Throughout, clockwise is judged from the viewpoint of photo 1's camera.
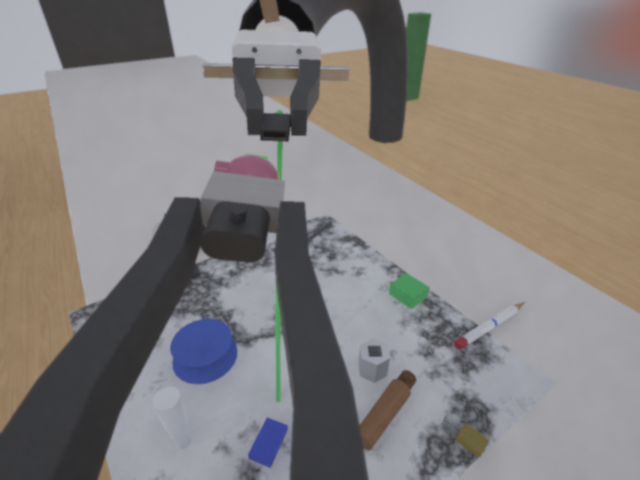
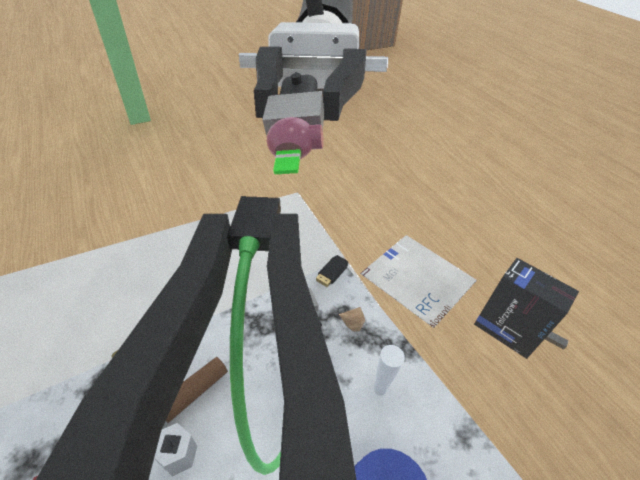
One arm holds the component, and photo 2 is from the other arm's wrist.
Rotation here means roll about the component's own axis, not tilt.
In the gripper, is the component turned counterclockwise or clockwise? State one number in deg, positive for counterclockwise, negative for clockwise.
-7
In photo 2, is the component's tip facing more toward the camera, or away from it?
toward
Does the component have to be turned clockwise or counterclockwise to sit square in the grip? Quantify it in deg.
counterclockwise, 7°
